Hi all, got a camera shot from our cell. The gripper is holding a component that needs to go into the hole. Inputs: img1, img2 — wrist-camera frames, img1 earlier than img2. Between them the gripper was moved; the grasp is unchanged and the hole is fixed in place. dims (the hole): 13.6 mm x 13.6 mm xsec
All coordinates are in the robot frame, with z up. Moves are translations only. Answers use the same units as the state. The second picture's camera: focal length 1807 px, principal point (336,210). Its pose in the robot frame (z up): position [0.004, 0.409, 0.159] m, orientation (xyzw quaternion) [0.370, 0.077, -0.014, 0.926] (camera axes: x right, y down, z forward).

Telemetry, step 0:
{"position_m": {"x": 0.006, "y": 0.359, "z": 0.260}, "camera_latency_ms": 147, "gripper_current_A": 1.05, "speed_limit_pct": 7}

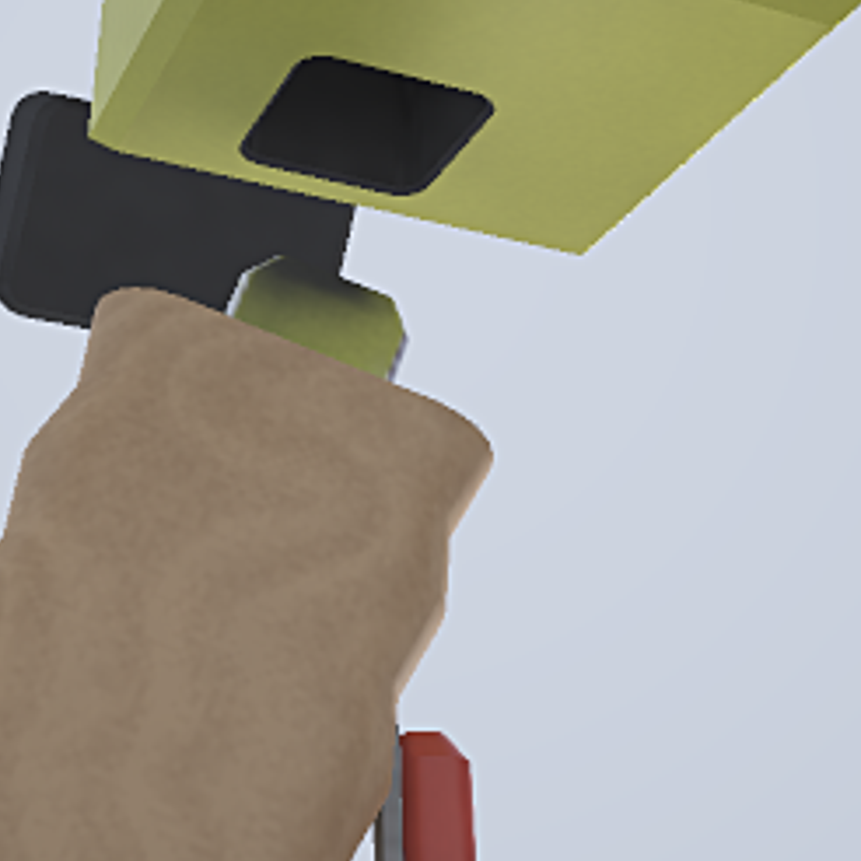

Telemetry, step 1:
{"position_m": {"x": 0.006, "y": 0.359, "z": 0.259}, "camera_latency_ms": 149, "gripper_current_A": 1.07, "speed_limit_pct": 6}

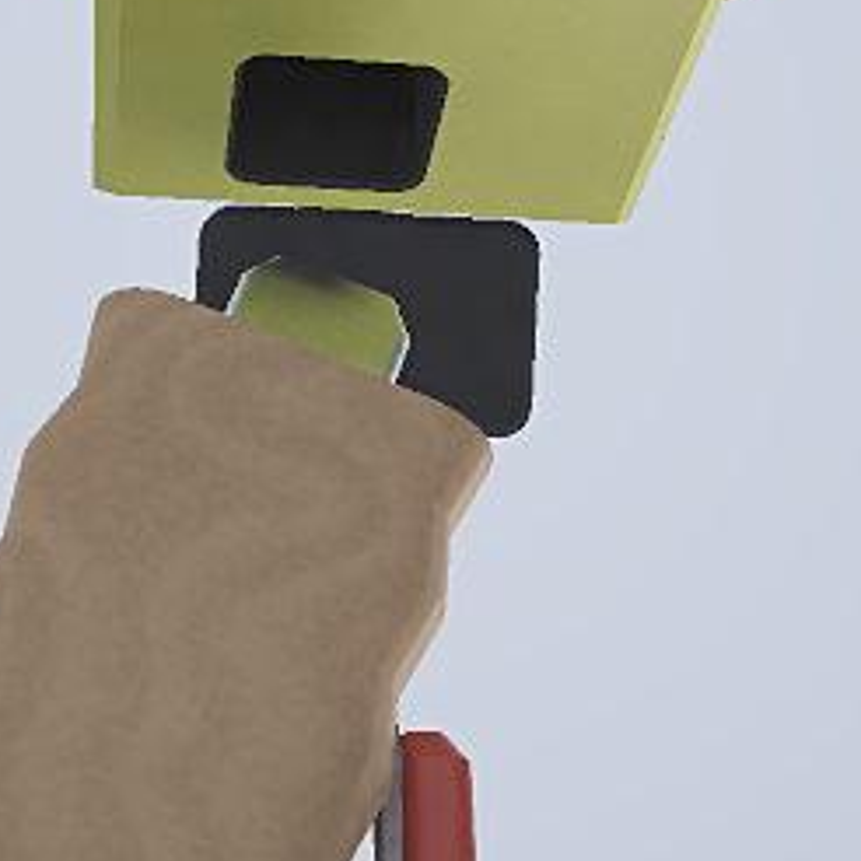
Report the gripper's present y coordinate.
0.359 m
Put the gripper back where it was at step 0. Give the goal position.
{"x": 0.006, "y": 0.359, "z": 0.260}
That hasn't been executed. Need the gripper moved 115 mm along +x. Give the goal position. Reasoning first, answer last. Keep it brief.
Now at {"x": 0.006, "y": 0.359, "z": 0.259}
Move by {"x": 0.115, "y": 0.000, "z": 0.000}
x: 0.006 + 0.115 = 0.121
y: 0.359 + 0.000 = 0.359
z: 0.259 + 0.000 = 0.259
So: {"x": 0.121, "y": 0.359, "z": 0.259}
